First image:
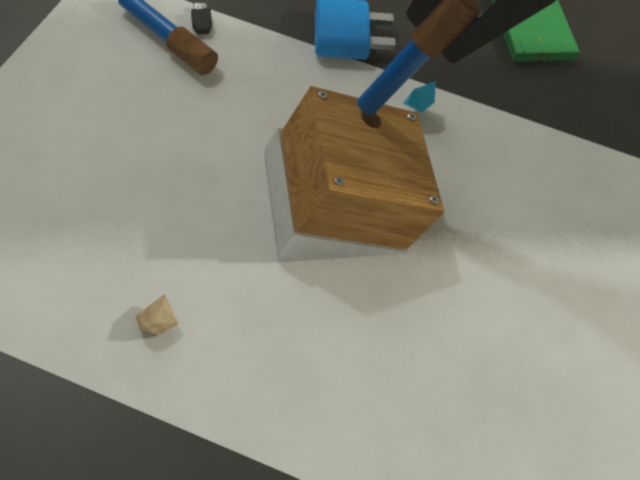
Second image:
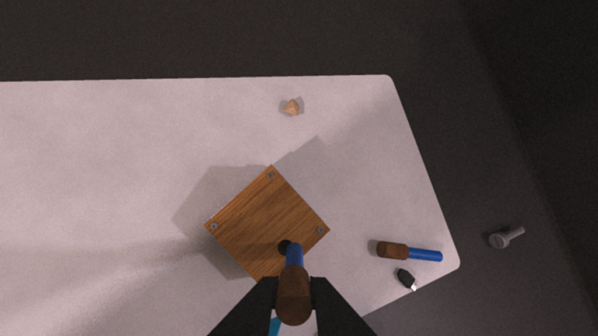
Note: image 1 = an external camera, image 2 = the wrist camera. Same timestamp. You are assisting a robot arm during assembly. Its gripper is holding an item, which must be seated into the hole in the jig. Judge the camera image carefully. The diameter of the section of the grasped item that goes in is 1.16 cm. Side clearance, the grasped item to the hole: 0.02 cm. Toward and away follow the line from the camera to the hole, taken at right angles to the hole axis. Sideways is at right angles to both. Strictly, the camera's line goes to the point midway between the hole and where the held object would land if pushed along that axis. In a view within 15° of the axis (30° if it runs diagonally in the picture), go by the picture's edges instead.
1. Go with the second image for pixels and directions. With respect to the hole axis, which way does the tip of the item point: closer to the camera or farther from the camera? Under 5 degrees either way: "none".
none
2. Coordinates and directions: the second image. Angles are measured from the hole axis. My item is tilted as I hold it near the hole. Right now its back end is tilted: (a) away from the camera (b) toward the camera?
a
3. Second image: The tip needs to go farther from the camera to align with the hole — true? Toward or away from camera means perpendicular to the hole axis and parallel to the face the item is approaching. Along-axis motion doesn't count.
No
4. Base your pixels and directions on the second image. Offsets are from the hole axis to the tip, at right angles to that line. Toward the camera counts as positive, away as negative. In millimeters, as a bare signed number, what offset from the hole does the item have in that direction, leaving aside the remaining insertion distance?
-2.8
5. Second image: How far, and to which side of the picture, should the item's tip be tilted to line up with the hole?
6° to the left
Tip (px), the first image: [365, 106]
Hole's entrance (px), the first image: [371, 119]
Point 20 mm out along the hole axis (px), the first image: [391, 92]
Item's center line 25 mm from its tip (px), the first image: [395, 75]
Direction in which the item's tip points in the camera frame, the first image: [-0.54, 0.50, 0.68]
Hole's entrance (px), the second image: [285, 247]
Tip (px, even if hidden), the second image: [294, 250]
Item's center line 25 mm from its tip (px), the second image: [294, 263]
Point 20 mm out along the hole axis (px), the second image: [287, 255]
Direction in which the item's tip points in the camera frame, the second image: [-0.01, -0.02, 1.00]
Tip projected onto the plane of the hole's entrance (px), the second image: [294, 249]
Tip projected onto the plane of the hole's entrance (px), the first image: [363, 110]
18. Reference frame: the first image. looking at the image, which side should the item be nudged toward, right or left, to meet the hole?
right
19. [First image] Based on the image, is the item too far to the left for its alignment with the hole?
Yes
